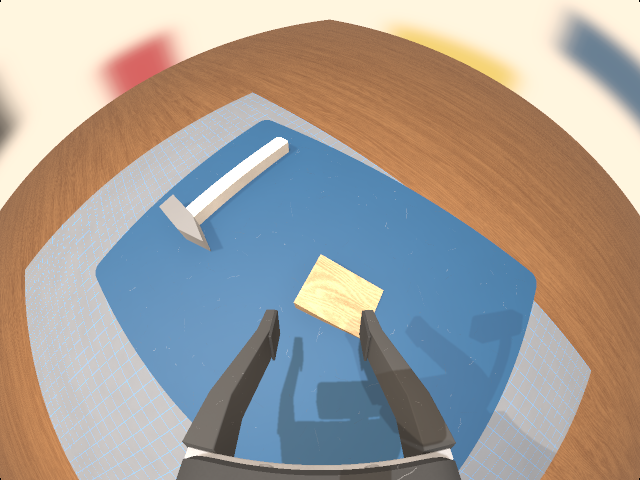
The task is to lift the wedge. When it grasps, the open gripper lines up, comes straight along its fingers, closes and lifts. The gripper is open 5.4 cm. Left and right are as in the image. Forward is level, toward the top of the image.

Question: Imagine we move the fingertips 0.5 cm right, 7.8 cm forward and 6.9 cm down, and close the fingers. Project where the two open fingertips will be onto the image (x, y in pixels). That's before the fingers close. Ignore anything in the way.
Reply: (298, 259) and (350, 259)

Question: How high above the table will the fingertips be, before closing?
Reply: 2.5 cm

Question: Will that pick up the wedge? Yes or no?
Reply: No
